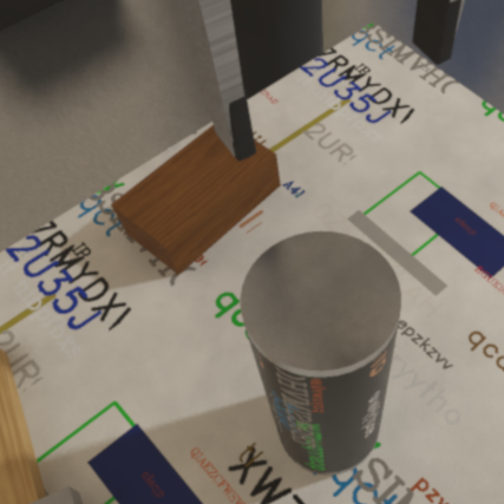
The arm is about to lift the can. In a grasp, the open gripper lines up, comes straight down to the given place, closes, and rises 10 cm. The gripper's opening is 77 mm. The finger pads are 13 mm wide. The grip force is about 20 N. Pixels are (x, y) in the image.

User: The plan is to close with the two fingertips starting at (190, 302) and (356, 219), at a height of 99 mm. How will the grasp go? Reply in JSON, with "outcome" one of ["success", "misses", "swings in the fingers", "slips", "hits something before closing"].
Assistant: {"outcome": "misses"}
